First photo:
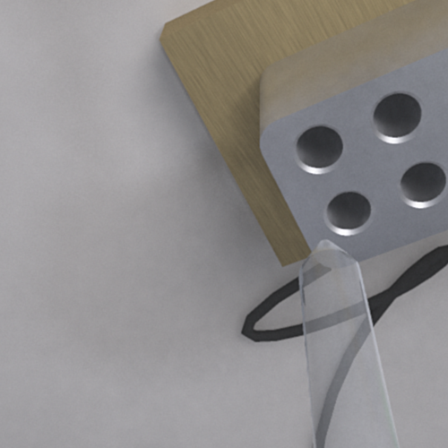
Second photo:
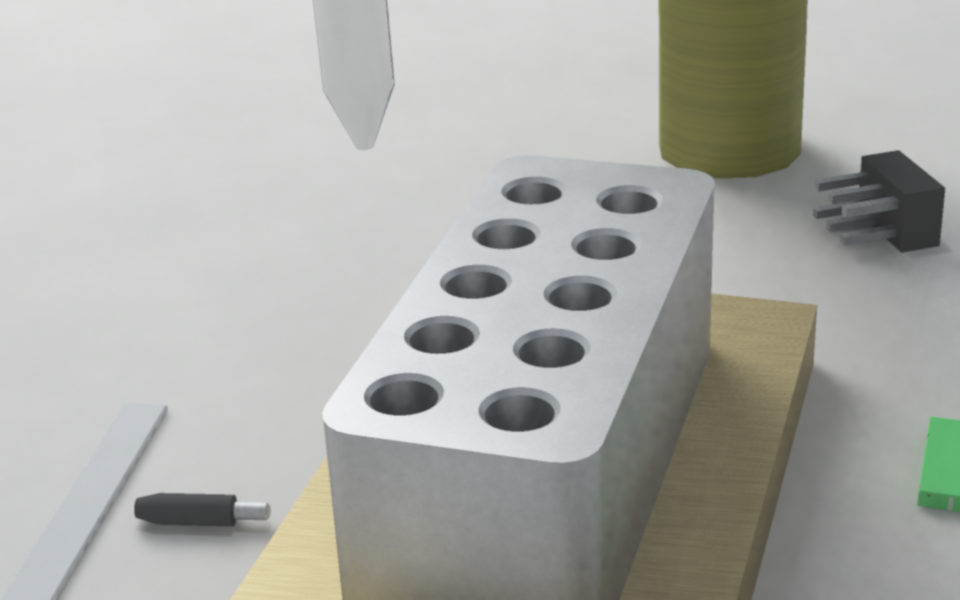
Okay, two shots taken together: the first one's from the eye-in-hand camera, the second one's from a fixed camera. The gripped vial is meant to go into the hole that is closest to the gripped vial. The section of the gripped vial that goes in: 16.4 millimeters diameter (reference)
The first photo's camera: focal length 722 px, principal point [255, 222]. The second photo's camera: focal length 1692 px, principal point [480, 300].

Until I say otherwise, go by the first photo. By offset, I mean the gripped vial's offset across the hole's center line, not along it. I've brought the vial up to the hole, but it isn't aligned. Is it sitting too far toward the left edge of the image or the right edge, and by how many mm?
The left edge, 3 mm
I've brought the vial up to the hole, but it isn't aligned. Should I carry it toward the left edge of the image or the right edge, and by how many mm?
The right edge, 3 mm
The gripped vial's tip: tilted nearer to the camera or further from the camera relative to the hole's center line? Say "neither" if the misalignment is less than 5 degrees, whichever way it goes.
neither
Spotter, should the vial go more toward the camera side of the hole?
No
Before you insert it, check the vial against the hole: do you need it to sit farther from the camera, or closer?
Farther
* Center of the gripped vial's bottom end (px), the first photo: [325, 245]
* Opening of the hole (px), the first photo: [319, 149]
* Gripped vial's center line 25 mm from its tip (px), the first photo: [333, 298]
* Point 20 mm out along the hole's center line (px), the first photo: [324, 175]
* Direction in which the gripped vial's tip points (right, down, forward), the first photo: [0.00, -0.51, 0.86]
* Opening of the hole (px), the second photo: [403, 393]
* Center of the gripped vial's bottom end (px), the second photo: [364, 146]
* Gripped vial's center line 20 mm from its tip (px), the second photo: [356, 63]
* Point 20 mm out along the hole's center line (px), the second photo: [398, 324]
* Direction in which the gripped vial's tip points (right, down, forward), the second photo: [0.06, 0.88, 0.47]
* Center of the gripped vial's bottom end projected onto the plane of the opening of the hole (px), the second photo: [385, 395]
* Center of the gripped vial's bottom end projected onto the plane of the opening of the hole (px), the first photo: [310, 141]
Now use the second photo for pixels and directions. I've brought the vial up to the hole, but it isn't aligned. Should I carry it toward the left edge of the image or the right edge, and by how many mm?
The right edge, 5 mm
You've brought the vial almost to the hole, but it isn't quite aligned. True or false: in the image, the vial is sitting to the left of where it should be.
True
